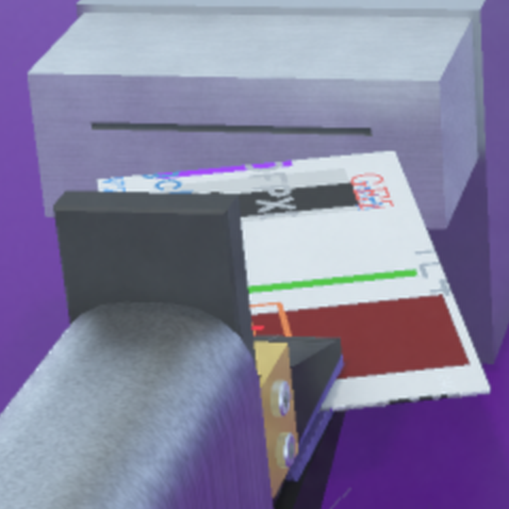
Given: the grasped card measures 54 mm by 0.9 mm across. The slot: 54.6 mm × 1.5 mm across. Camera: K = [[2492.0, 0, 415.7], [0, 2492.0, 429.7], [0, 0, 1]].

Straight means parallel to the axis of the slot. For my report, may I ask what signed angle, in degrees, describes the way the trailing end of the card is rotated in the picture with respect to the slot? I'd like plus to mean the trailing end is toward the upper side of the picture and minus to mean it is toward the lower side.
-4°

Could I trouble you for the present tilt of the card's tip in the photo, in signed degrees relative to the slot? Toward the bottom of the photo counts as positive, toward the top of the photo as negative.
-4°

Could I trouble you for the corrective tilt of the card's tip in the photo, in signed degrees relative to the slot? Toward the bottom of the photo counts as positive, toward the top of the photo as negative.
+4°

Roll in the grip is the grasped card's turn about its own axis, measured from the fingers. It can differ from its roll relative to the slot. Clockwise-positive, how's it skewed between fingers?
+2°

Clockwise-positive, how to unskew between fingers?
-2°

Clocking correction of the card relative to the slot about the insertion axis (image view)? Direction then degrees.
CCW 2 deg

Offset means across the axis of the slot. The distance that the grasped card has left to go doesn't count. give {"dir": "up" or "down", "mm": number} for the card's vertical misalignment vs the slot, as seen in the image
{"dir": "up", "mm": 0.8}

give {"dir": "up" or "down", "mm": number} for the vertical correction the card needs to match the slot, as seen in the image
{"dir": "down", "mm": 0.8}

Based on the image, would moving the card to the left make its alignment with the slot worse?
No

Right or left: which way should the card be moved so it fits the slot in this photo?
left

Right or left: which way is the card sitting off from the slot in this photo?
right

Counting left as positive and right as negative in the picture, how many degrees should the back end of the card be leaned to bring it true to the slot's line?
21°

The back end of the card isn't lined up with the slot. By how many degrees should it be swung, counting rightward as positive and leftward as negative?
-21°
